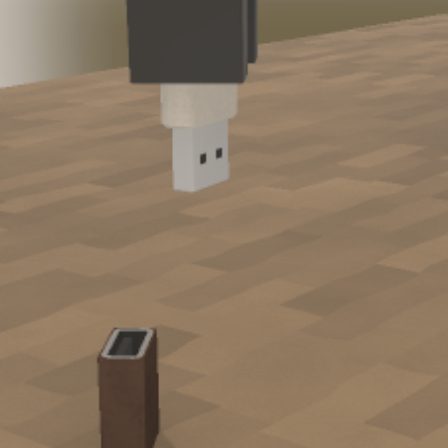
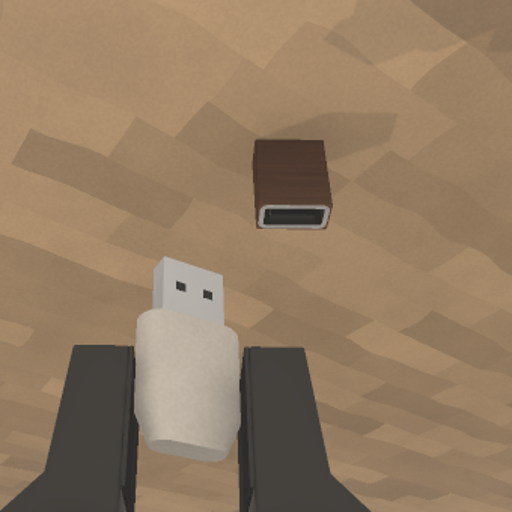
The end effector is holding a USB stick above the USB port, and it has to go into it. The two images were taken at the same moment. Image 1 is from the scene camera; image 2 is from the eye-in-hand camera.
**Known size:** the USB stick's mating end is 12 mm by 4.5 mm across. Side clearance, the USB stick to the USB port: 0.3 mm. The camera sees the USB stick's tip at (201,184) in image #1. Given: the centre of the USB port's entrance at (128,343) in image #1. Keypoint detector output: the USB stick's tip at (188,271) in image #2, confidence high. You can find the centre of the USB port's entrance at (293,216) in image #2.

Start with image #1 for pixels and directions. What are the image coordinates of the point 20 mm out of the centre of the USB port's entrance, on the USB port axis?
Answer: (124,232)
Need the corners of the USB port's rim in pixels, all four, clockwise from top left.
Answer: (119,330), (148,330), (136,356), (106,355)
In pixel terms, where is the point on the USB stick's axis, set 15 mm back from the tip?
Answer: (199,104)
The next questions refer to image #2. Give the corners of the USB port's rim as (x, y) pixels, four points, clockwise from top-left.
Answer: (265,208), (325,208), (321,225), (262,224)
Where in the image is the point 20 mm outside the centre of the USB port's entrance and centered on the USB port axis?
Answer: (301,293)
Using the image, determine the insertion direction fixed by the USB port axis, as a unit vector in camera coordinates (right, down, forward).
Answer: [0.00, -0.84, 0.54]
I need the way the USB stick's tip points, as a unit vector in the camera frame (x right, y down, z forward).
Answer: [0.00, -0.84, 0.54]
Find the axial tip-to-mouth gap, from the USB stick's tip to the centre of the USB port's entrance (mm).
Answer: 23 mm
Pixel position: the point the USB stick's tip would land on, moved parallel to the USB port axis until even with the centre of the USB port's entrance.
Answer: (189,179)
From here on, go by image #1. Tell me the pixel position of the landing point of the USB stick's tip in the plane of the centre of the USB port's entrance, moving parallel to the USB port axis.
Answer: (203,303)
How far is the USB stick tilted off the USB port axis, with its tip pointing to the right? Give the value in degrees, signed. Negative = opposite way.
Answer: 0
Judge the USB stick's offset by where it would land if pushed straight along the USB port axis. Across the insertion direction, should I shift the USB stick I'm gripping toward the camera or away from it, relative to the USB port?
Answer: I should shift it toward the camera.
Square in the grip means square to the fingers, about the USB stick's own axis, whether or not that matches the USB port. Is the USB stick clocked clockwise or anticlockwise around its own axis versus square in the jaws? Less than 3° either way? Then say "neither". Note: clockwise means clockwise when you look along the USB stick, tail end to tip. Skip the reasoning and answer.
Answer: clockwise
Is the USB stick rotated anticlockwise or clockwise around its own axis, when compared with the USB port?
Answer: clockwise
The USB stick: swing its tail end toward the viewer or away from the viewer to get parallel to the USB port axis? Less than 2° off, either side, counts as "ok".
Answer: ok
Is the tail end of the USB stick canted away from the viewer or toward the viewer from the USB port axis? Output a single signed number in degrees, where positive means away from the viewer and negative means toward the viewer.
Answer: 0
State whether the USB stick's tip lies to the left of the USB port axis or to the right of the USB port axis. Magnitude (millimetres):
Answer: right, 14 mm
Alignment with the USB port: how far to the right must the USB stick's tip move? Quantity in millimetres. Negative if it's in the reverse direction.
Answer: -14
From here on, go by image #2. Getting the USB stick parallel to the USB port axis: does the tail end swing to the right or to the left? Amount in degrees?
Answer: 0°
